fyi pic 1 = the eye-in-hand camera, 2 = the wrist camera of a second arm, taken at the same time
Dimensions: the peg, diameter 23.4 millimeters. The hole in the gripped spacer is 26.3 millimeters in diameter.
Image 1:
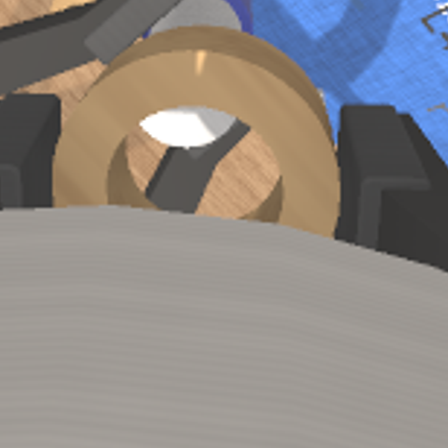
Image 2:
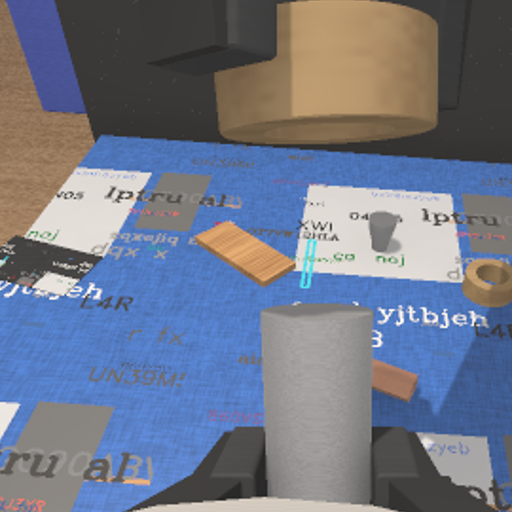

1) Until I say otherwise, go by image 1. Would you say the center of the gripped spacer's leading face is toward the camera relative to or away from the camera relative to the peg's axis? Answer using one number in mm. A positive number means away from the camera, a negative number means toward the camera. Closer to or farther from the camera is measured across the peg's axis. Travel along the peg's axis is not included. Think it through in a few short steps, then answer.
Image 1: leading end at x=204, y=150, peg at x=185, y=93
Image 2: leading end at x=328, y=132, peg at x=317, y=310
Let g be the gap along the axis, d the offset away from image 1's camera, and s the offset to the right in image 1
s ≈ 5.2 mm
In image 1 it looks 8.6 mm out along the axis: 0.31 g + 0.95 d - 0.04 s = 8.6
In image 2 it looks 35.4 mm out along the axis: 0.99 g - 0.12 d + 0.09 s = 35.4
Solving: g = 35.0 mm, d = -2.2 mm
Final answer: -2.2

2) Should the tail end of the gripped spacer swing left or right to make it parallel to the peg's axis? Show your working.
Leading end at x=204, y=150
10 mm back along its center line: x=198, y=174
If it were straight, that would be at x=201, y=175
The difference has a component of 3.3 px left
At about 6.45 px/mm, that's 3.3 / 6.45 = 0.5 mm
Its tail end leans asin(0.5 / 10) = 3° that way, so its leading end points right
Final answer: right
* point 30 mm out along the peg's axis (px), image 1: x=174, y=147
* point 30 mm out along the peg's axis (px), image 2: x=315, y=156
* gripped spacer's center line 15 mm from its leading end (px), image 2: x=325, y=47
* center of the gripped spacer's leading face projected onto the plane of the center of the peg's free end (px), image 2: x=329, y=307
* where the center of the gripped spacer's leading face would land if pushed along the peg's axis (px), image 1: x=211, y=87
